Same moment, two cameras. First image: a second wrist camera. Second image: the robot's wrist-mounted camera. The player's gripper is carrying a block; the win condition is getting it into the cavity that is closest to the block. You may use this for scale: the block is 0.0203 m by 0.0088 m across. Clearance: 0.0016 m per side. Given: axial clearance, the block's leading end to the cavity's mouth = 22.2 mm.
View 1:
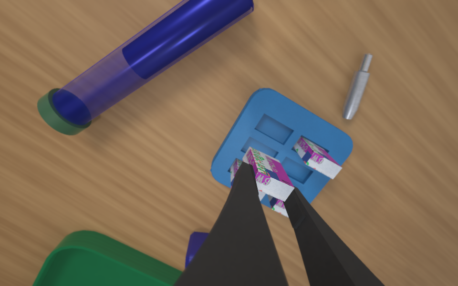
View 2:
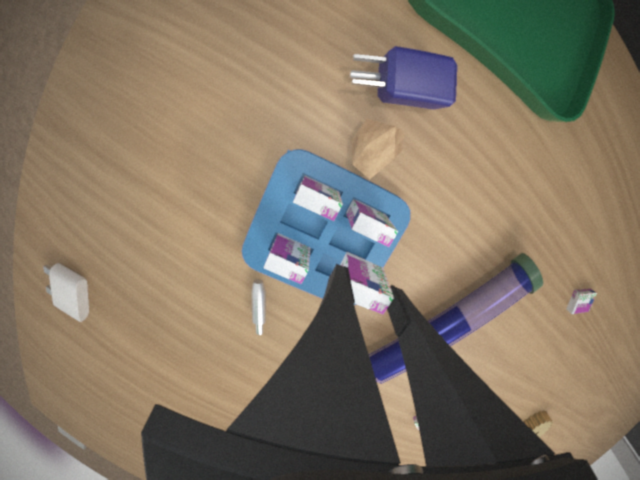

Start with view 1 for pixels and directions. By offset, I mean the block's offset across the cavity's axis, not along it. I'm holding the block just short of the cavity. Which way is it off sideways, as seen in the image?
Left.
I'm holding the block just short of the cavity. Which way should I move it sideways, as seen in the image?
Right.
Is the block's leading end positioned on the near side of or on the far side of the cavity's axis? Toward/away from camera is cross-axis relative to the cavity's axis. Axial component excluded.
near side
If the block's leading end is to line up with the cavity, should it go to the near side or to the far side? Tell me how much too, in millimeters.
4.6 mm to the far side
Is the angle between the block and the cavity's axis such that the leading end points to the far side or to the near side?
near side
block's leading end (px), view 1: (260, 159)
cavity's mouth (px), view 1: (259, 151)
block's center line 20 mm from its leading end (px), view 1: (267, 176)
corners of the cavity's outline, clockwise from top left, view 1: (249, 136), (278, 152), (269, 166), (240, 150)
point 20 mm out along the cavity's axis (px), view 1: (263, 164)
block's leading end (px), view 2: (361, 267)
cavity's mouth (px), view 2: (352, 243)
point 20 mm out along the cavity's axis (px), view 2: (356, 258)
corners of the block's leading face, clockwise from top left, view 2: (346, 251), (383, 267), (375, 281), (339, 266)
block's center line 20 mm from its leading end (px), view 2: (364, 286)
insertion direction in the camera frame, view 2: [0.00, -0.35, 0.94]
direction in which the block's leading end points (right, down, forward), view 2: [0.06, -0.33, 0.94]
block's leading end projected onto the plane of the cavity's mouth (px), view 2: (356, 250)
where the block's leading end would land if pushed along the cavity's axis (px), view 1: (256, 146)
